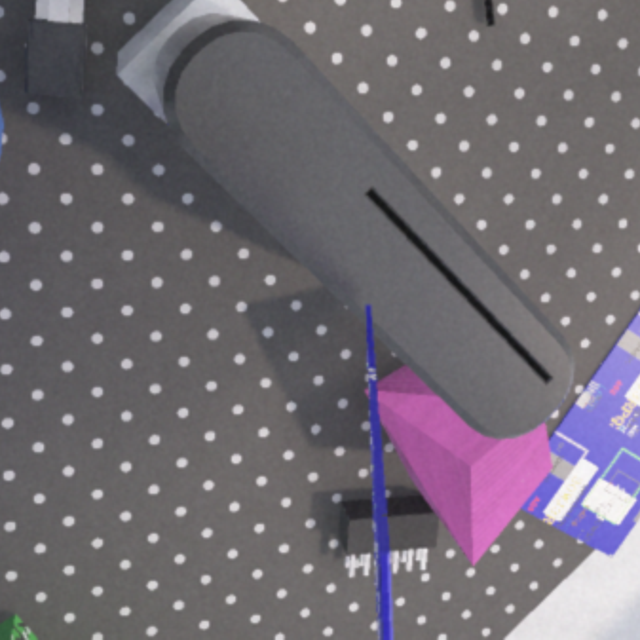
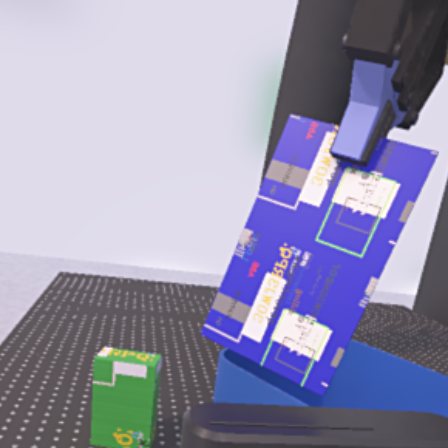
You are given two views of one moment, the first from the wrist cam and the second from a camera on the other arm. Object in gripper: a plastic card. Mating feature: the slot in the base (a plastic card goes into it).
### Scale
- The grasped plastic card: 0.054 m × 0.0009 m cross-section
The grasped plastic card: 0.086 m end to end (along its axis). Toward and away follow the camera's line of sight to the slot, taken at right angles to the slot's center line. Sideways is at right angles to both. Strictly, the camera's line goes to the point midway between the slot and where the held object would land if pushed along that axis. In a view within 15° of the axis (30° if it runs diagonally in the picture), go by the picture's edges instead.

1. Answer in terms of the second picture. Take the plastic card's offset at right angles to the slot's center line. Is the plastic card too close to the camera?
No.

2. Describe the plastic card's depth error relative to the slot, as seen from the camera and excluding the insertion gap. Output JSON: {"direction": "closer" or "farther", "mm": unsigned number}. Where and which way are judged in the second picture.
{"direction": "farther", "mm": 28}

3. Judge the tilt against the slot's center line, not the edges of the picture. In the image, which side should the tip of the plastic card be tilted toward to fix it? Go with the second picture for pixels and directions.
Right

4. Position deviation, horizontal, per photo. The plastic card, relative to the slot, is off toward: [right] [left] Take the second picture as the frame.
Left

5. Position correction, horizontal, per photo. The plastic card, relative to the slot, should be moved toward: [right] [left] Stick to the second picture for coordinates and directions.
Right

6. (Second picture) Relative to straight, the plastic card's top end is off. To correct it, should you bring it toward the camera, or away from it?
toward

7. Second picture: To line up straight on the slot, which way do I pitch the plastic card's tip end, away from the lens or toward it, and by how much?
Away from the lens, 11°
